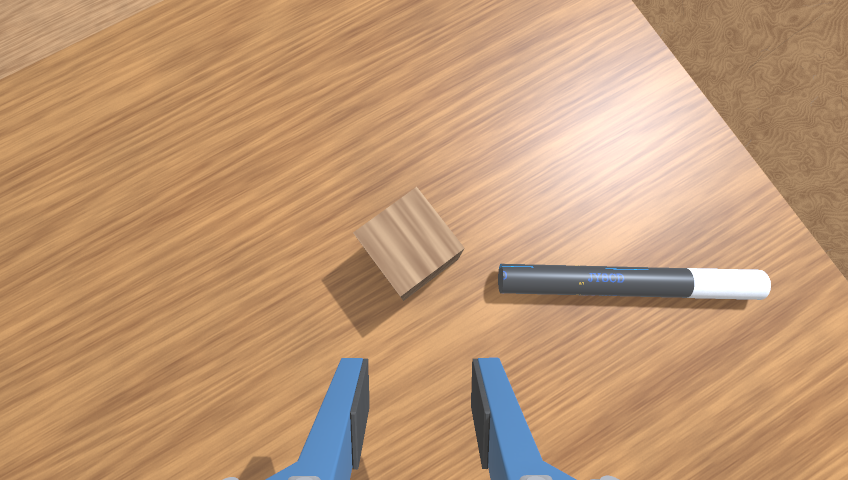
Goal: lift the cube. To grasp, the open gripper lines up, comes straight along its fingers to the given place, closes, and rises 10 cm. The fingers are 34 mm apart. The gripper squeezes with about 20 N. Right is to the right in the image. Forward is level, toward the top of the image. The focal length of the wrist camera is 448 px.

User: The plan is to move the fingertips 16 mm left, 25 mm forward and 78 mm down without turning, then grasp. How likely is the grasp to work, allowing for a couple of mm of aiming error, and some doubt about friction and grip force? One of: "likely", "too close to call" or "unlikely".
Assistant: unlikely

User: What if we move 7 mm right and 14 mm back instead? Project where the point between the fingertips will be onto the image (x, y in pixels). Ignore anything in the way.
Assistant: [442, 428]

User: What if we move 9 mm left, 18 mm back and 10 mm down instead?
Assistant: [394, 431]

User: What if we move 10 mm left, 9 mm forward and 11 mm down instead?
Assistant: [392, 352]

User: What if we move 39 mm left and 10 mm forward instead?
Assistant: [304, 351]

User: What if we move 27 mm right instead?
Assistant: [501, 382]

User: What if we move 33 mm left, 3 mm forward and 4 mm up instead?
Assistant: [319, 374]

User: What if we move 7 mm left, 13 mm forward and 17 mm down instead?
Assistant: [403, 339]
